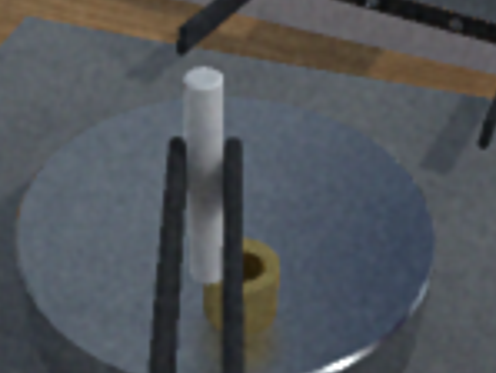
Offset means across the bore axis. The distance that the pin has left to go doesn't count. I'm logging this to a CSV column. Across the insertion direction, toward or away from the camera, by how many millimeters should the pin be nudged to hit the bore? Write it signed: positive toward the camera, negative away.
-6
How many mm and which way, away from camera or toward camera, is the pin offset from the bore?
6 mm toward the camera.
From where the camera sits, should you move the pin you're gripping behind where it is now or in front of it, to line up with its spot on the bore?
Behind
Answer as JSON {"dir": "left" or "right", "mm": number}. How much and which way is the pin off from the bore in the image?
{"dir": "left", "mm": 6}
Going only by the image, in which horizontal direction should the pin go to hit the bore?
Rightward
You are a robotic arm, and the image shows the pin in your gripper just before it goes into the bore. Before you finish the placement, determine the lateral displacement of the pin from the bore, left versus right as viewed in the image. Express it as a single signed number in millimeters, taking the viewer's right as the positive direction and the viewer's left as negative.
-6 mm
